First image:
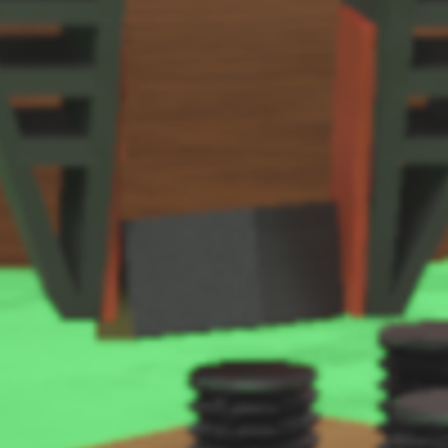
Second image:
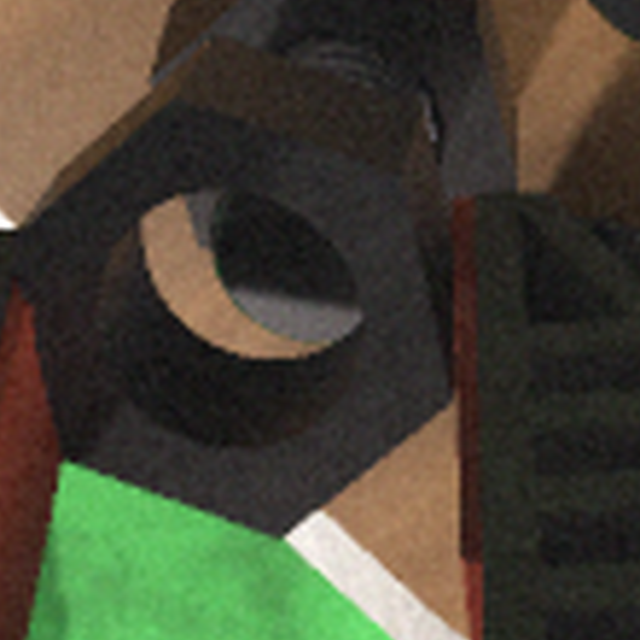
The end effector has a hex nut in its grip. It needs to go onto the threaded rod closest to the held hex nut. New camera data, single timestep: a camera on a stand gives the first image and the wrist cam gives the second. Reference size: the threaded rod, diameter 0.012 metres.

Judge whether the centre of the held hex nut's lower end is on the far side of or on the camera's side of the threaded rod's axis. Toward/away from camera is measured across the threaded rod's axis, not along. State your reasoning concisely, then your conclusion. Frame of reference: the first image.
The first image: leading end at (221, 331), threaded rod at (253, 369)
The second image: leading end at (265, 240), threaded rod at (318, 252)
Let g be the gap along the axis, d the offset away from the first image's camera, and s the offset to the right in the first image
s ≈ -2.8 mm
In the first image it looks 3.2 mm out along the axis: 0.98 g + 0.18 d = 3.2
In the second image it looks -0.2 mm out along the axis: 0.52 g - 0.85 d - 0.01 s = -0.2
Solving: g = 2.9 mm, d = 2.0 mm
Answer: Far side
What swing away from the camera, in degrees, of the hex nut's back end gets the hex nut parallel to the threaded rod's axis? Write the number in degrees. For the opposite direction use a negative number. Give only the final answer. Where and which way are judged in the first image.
-9
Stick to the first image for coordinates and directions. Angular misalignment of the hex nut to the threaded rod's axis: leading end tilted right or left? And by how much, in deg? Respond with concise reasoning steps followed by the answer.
Leading end at (221, 331)
10 mm back along its center line: (210, 214)
If it were straight, that would be at (221, 215)
The difference has a component of 11.3 px left
At about 11.68 px/mm, that's 11.3 / 11.68 = 1.0 mm
Its back end leans asin(1.0 / 10) = 6° that way, so its leading end points right
Answer: 6° right
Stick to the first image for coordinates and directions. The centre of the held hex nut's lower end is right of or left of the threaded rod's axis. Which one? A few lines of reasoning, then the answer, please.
Leading end at (221, 331), threaded rod at (253, 369)
Gap along the axis ≈ 2.8 mm
Pushed straight on, it lands at (221, 364)
Its miss has a component of 32.4 px left
Scale that way ≈ 11.72 px/mm
Offset = 32.4 / 11.72 = 2.8 mm
Answer: Left
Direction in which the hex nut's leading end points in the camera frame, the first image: [0.10, 0.99, -0.12]
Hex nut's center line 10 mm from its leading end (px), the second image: (229, 319)
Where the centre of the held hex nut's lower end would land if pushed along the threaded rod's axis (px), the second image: (270, 211)
